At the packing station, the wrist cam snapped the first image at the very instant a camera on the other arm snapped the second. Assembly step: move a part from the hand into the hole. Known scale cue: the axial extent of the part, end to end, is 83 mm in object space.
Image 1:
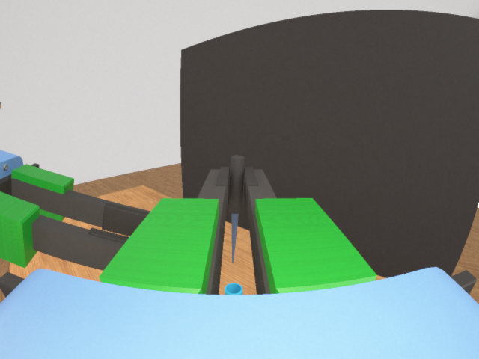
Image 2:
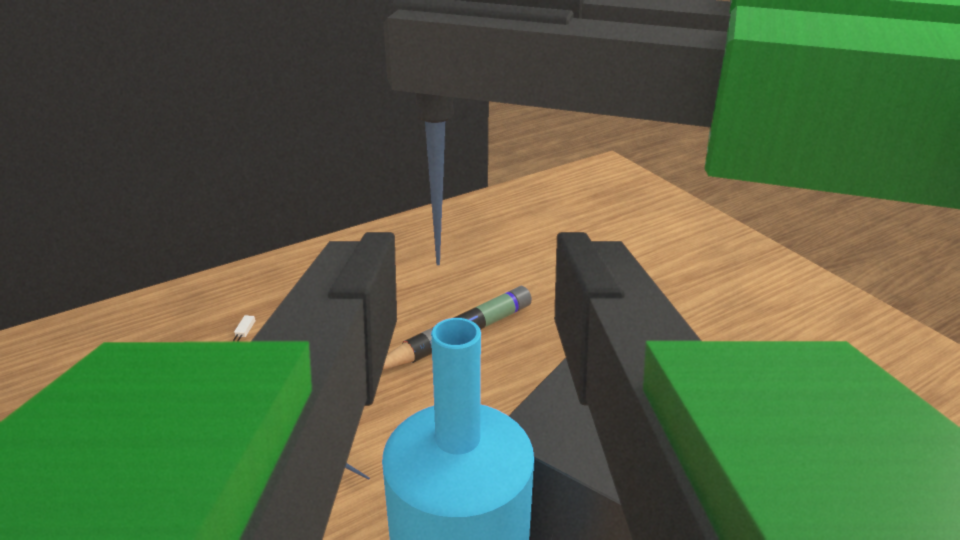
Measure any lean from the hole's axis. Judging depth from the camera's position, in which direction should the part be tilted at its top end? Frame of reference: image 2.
Toward the camera's position
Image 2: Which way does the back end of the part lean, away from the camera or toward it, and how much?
Away from the camera, 2 degrees.
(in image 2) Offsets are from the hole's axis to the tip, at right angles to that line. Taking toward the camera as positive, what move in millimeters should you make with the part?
0.8 mm
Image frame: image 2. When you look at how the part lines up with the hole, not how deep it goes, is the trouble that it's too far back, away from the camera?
Yes
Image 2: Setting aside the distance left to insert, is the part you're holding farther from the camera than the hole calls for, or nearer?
Farther
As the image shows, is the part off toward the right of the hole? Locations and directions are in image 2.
No
